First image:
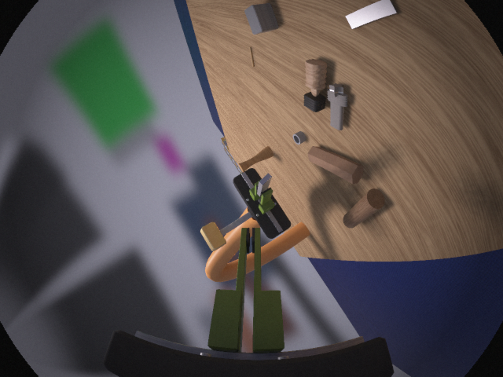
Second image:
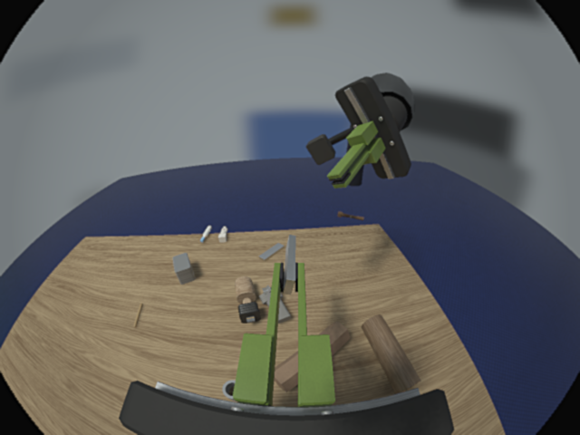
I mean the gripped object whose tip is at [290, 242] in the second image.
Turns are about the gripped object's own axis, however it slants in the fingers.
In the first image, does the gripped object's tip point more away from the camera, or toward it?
Toward
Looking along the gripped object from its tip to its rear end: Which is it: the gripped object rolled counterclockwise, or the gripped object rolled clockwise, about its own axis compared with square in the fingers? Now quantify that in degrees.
Counterclockwise, 12°
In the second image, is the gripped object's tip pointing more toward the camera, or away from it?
Away
